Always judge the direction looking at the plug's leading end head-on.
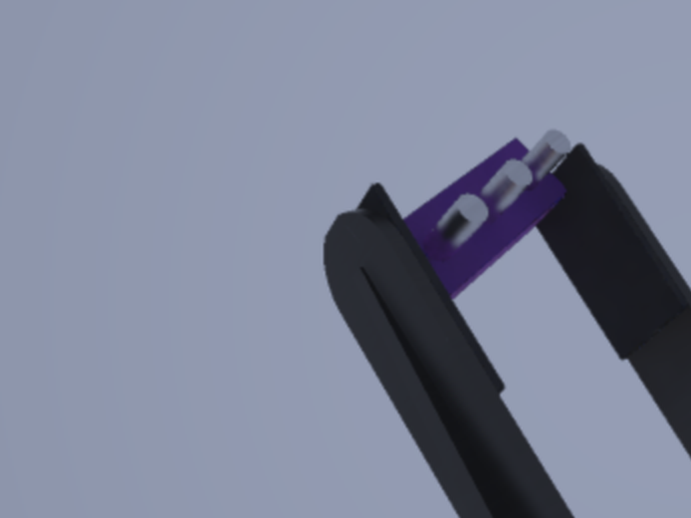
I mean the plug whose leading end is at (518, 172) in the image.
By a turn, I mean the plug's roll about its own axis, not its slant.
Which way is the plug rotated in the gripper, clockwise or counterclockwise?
Counterclockwise
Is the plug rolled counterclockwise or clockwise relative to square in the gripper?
Counterclockwise
